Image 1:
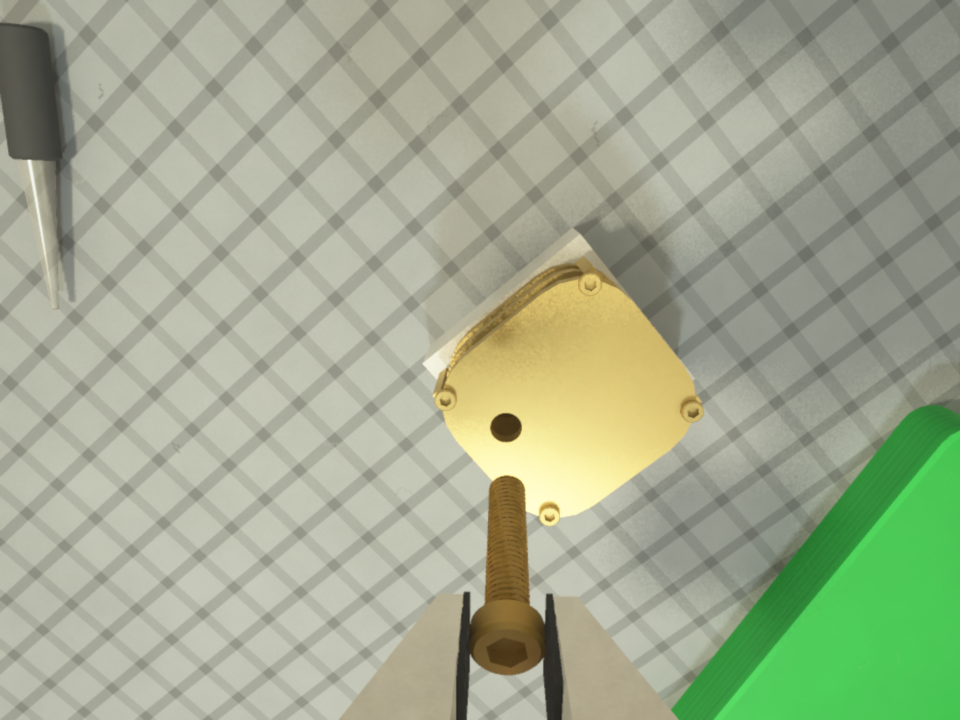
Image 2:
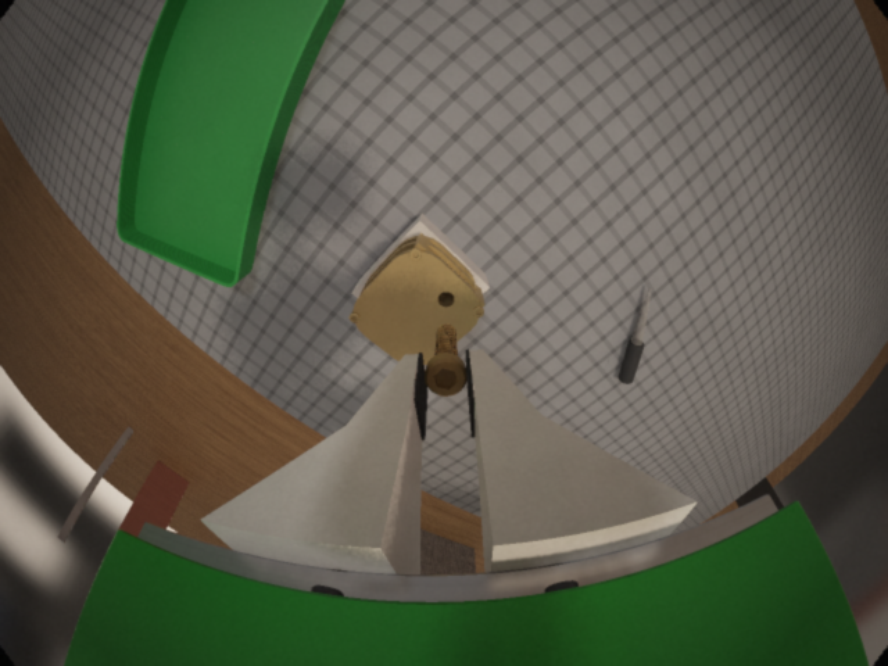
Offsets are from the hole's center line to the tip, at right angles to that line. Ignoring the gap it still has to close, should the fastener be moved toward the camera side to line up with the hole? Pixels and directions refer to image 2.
No
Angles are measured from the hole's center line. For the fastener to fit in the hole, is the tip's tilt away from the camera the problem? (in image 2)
Yes
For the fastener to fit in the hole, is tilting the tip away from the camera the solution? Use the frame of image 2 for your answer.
No
